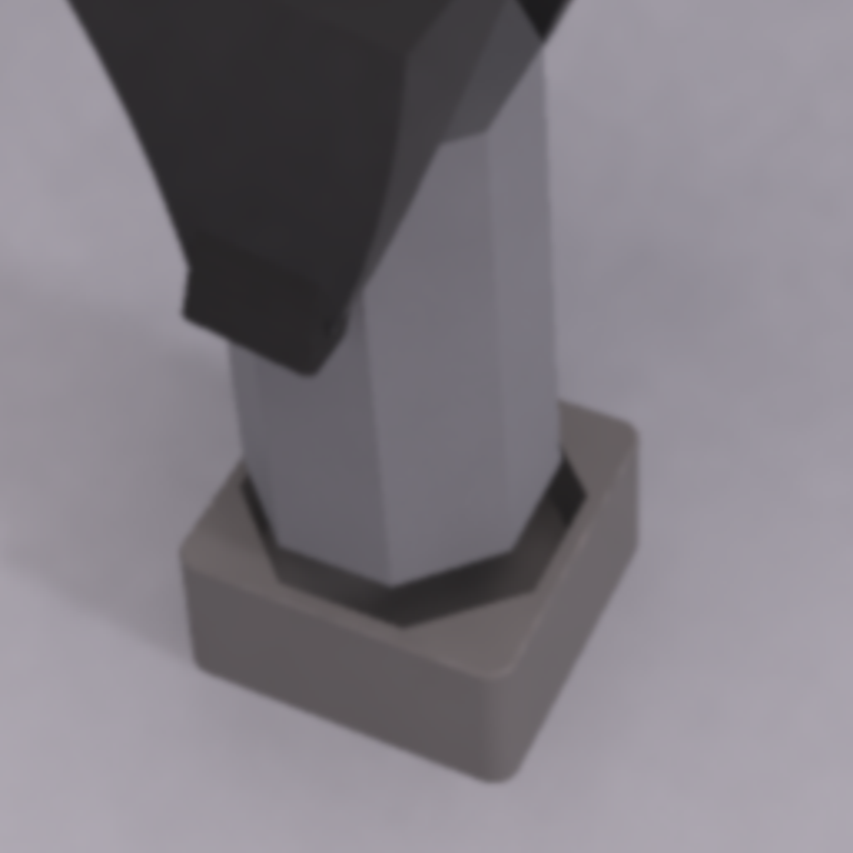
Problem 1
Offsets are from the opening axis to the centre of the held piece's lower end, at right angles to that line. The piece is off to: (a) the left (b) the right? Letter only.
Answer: a
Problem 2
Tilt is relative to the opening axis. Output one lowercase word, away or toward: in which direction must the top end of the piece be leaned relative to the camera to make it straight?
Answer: away
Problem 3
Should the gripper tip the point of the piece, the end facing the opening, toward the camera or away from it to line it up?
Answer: Toward the camera
